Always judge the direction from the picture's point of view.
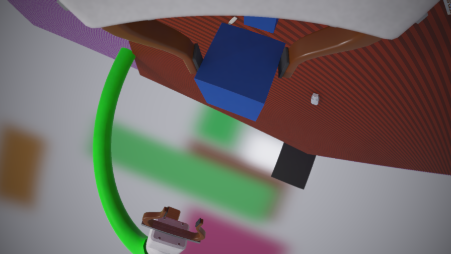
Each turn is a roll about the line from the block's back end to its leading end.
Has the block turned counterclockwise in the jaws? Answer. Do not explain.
no
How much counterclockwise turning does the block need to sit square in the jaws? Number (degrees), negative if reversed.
19
